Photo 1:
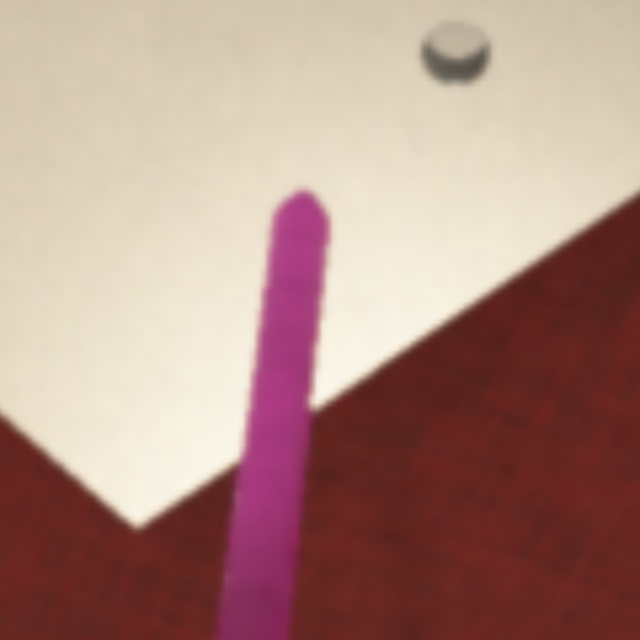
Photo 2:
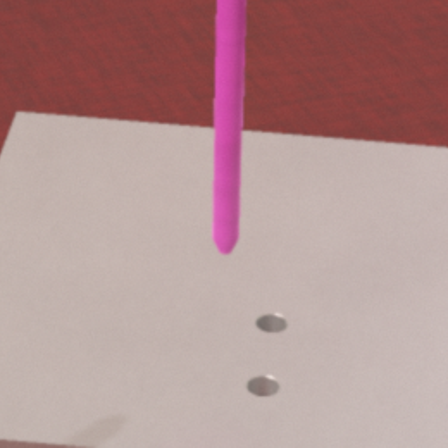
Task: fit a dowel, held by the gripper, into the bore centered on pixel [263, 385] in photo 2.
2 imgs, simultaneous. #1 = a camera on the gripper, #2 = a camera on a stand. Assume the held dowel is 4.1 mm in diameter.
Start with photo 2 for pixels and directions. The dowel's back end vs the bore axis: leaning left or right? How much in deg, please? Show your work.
Tip at (225, 250)
30 mm back along its center line: (229, 79)
If it were straight, that would be at (233, 76)
The difference has a component of 4.1 px left
At about 6.95 px/mm, that's 4.1 / 6.95 = 0.6 mm
Its back end leans asin(0.6 / 30) = 1° that way, so its tip points right
So: left, 1°
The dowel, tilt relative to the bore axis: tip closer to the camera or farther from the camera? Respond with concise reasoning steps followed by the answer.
Tip at (225, 250)
30 mm back along its center line: (229, 79)
If it were straight, that would be at (233, 76)
The difference has a component of 2.8 px closer to the camera
At about 3.37 px/mm, that's 2.8 / 3.37 = 0.8 mm
Its back end leans asin(0.8 / 30) = 2° that way, so its tip points farther from the camera
So: farther
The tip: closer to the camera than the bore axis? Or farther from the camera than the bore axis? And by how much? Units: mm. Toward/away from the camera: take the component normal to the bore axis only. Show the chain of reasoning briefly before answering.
Photo 2: tip at (225, 250), bore at (263, 385)
Photo 1: tip at (304, 201), bore at (455, 54)
Let g be the gap along the axis, d the offset away from photo 2's camera, and s the offset to the right in photo 2
s ≈ -6.9 mm
In photo 2 it looks 19.7 mm out along the axis: 0.8 g + 0.61 d + 0.01 s = 19.7
In photo 1 it looks 10.2 mm out along the axis: 0.51 g - 0.59 d - 0.62 s = 10.2
Solving: g = 19.5 mm, d = 6.8 mm
So: farther, 6.8 mm
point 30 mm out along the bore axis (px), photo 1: (438, 299)
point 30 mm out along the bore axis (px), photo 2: (273, 220)
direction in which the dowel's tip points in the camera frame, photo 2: [-0.04, 0.87, 0.49]
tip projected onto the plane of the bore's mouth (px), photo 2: (220, 356)
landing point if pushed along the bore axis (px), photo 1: (324, 48)
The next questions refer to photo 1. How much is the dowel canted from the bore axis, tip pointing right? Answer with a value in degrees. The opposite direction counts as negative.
0
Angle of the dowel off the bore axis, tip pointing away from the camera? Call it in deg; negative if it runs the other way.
-2
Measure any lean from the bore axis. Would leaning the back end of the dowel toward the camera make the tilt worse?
No
